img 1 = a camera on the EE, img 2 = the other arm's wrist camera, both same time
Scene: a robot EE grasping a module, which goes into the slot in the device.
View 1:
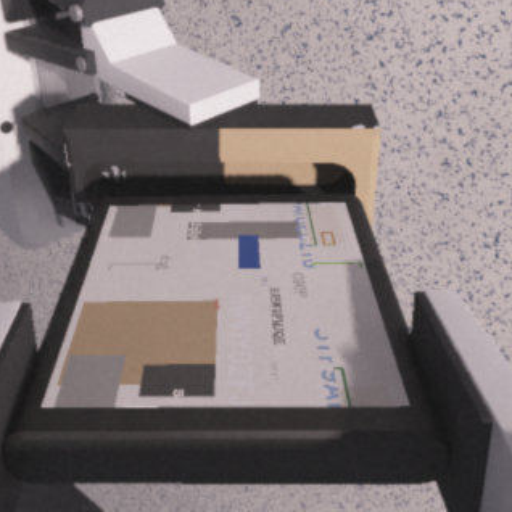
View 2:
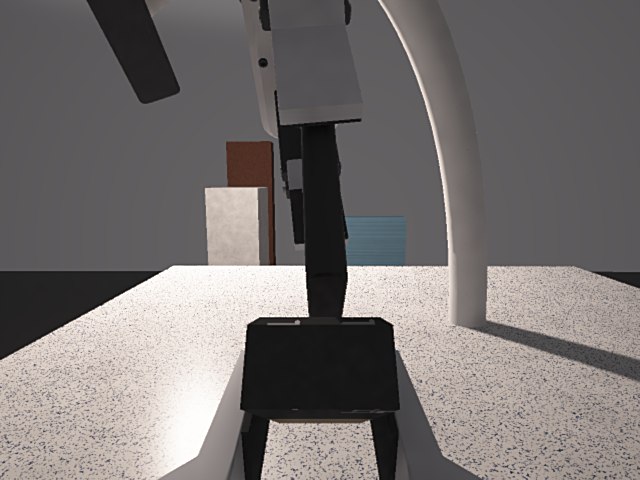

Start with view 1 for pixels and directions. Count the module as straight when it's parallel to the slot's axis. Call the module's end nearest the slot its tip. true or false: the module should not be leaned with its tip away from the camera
true
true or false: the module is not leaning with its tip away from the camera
false
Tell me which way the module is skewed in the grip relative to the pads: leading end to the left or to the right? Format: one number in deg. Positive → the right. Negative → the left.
2
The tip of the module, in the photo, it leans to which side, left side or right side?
left
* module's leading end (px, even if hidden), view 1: (227, 213)
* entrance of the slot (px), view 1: (217, 189)
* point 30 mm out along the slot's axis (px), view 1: (208, 262)
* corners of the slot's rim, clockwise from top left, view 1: (79, 161), (357, 162), (353, 216), (87, 214)
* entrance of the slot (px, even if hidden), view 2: (325, 351)
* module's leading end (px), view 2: (325, 317)
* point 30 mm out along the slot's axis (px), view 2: (325, 256)
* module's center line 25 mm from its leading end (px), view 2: (321, 245)
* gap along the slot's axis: 10.8 mm
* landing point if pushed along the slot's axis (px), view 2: (325, 353)
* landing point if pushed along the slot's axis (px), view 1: (229, 189)
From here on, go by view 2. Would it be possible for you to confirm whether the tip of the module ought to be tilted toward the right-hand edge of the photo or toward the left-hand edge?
It ought to be tilted toward the left-hand edge.
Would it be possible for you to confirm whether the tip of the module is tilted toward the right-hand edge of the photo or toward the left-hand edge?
It is tilted toward the right-hand edge.
